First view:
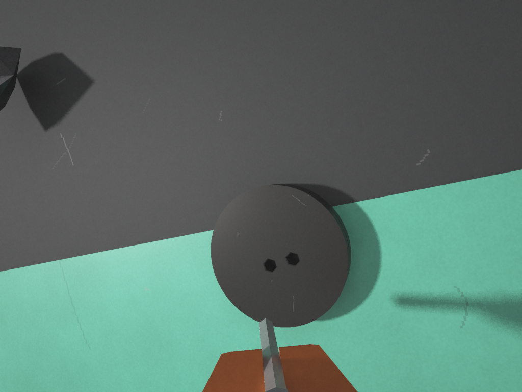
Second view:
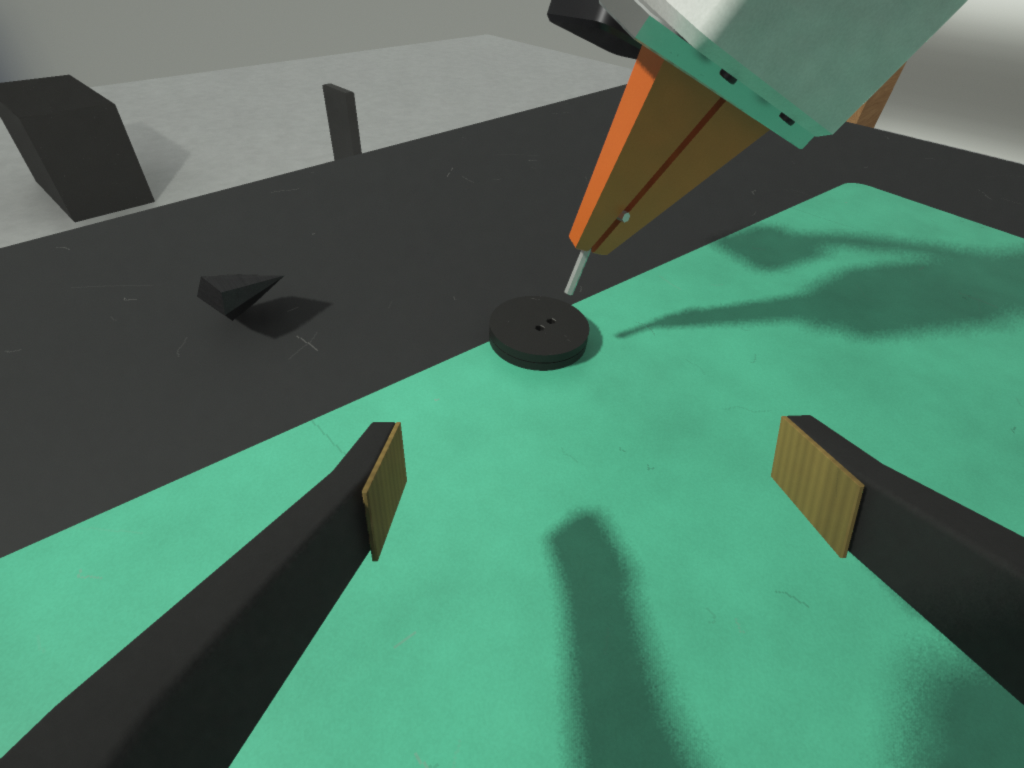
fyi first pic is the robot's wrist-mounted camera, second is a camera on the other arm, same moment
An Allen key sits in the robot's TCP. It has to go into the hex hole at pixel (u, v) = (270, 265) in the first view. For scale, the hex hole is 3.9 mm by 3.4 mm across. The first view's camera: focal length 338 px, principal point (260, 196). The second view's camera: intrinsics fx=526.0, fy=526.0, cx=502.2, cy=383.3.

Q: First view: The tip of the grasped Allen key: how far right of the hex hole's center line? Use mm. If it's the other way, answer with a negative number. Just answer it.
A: 5.9

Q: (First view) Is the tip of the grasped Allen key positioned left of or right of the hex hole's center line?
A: right

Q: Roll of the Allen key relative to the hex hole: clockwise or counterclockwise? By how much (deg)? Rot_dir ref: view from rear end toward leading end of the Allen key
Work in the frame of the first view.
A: clockwise, 15°

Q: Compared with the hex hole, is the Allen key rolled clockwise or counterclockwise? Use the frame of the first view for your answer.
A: clockwise

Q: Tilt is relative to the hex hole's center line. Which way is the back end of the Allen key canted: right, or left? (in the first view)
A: It's canted right.

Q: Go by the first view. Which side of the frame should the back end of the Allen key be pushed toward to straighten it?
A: Left

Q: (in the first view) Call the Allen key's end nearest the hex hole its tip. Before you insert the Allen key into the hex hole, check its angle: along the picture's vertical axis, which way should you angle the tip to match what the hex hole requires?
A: Up

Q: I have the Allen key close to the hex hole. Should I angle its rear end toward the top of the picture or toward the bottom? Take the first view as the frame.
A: Bottom

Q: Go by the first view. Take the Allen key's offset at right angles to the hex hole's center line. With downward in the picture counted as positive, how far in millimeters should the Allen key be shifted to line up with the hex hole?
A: -8.2 mm

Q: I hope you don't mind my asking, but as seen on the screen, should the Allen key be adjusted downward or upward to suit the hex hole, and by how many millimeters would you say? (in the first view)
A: Upward, 8.2 mm
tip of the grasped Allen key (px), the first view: (265, 325)
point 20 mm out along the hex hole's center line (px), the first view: (243, 288)
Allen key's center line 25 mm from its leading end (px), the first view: (273, 376)
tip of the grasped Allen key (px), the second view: (568, 293)
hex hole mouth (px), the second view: (539, 327)
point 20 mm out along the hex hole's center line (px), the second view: (544, 286)
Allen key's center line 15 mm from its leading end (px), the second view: (583, 256)
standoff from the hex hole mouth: 20.3 mm
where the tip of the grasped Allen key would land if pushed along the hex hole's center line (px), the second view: (561, 335)
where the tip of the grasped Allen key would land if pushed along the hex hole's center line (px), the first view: (289, 295)
